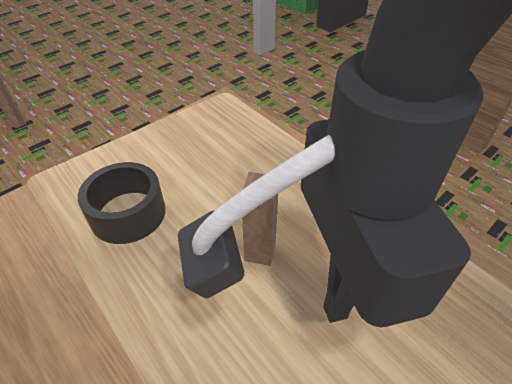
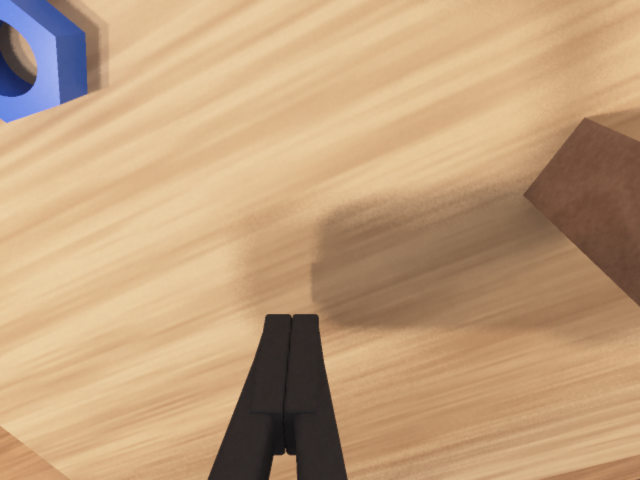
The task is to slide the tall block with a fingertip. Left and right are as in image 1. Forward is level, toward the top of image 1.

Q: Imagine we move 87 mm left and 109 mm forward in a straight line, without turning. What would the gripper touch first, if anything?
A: The tall block
